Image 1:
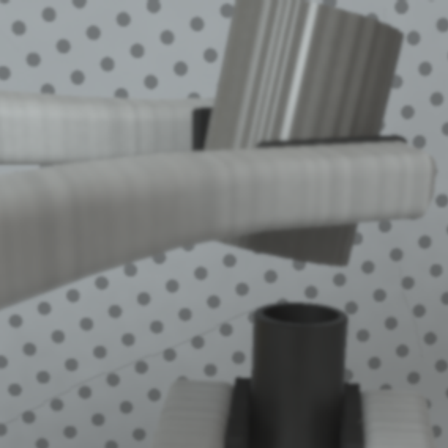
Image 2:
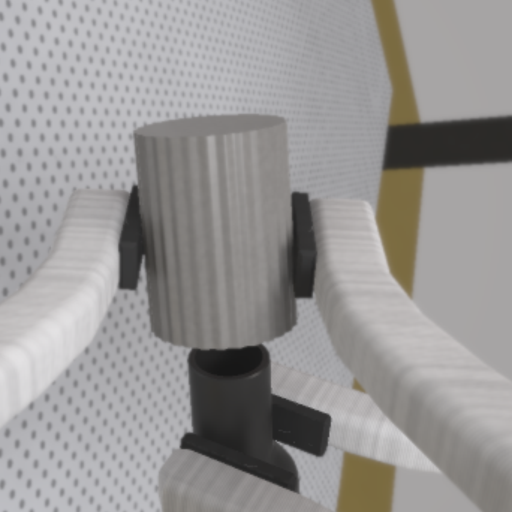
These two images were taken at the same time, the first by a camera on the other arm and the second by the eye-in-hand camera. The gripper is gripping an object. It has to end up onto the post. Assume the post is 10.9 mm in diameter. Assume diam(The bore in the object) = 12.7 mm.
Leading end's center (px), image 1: [268, 246]
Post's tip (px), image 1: [300, 313]
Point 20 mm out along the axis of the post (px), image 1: [310, 135]
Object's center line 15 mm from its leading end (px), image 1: [298, 110]
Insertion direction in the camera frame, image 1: [-0.03, 0.95, 0.32]
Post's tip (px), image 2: [228, 356]
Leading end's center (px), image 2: [223, 322]
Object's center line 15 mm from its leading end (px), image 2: [215, 204]
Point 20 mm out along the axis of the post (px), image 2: [222, 219]
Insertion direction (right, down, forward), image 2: [0.08, 0.91, 0.41]
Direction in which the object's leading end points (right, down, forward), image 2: [0.08, 0.97, 0.21]
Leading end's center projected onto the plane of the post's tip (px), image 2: [226, 375]
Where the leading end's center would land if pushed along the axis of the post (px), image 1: [265, 315]
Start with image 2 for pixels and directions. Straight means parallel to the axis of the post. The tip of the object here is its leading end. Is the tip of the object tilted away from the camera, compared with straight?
No
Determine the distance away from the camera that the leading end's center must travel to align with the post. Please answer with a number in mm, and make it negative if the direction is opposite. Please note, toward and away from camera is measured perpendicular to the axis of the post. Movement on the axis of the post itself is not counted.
4.3
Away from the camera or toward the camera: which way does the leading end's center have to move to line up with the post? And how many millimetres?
Away, 4.3 mm
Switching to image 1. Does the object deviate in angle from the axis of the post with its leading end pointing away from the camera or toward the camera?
Toward
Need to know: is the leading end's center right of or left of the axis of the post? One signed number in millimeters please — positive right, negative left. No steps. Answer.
-4.0
